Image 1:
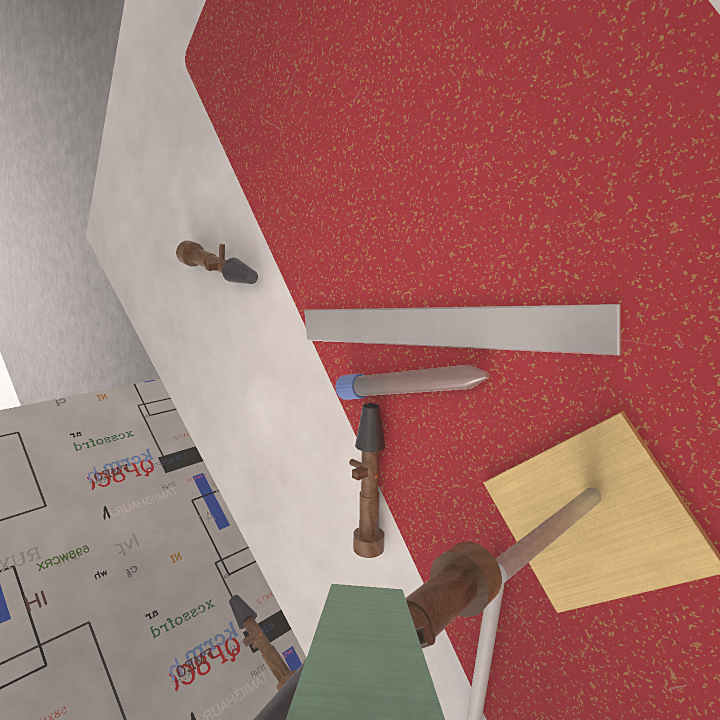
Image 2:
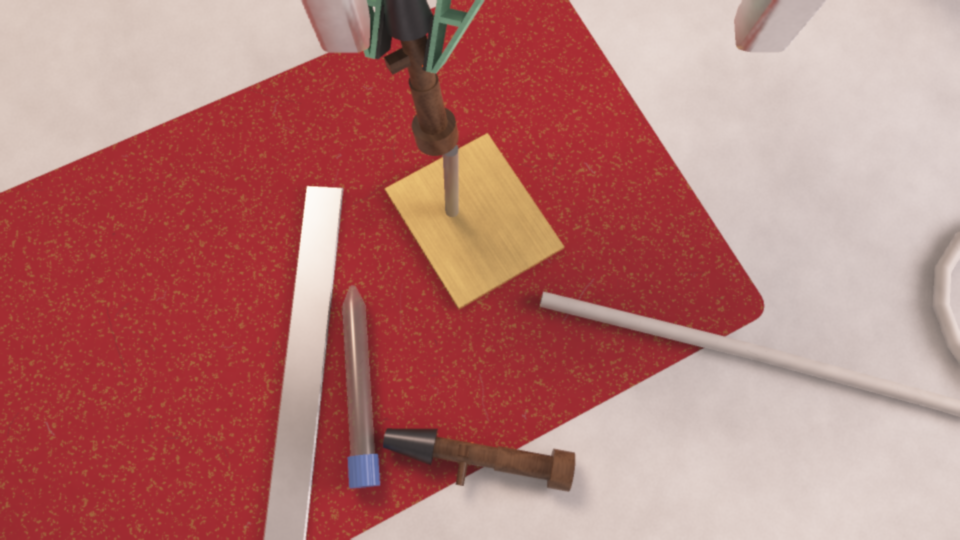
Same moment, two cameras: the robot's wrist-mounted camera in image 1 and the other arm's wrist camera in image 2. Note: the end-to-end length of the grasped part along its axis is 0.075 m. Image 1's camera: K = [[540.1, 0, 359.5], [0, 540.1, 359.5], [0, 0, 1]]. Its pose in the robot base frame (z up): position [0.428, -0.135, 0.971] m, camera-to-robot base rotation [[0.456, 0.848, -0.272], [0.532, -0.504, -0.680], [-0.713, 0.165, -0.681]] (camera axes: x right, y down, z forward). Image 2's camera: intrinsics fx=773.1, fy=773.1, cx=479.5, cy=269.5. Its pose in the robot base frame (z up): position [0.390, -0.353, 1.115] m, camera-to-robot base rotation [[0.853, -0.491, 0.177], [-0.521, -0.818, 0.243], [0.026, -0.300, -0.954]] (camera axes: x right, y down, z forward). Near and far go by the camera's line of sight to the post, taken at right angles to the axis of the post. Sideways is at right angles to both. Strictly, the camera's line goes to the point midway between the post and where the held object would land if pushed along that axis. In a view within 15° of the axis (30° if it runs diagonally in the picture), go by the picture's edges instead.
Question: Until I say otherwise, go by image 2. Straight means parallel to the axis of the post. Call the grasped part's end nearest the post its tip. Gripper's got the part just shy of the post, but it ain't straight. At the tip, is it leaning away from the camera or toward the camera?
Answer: Toward
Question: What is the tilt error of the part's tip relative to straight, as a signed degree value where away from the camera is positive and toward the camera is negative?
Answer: -11°
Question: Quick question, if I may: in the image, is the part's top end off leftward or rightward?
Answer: It is off 6° leftward.
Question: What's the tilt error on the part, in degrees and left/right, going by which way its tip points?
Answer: 6° right
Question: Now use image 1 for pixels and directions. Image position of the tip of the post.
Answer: (496, 572)
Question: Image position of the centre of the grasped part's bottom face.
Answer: (473, 571)
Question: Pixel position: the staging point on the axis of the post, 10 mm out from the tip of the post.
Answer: (475, 590)
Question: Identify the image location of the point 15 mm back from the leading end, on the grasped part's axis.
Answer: (446, 594)
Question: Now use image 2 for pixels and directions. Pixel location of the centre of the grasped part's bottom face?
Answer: (437, 138)
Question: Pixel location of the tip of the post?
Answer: (450, 149)
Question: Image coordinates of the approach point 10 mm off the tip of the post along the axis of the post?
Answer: (450, 136)
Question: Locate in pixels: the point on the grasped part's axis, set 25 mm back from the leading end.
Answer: (426, 91)
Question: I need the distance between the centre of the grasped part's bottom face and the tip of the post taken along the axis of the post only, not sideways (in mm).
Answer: 9.5
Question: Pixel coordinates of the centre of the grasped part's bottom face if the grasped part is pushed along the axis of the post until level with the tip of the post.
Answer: (437, 150)
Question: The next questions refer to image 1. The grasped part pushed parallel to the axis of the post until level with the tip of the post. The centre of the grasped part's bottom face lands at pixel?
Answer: (493, 556)
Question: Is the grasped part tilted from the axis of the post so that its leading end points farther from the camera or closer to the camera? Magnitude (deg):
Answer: 12 degrees farther
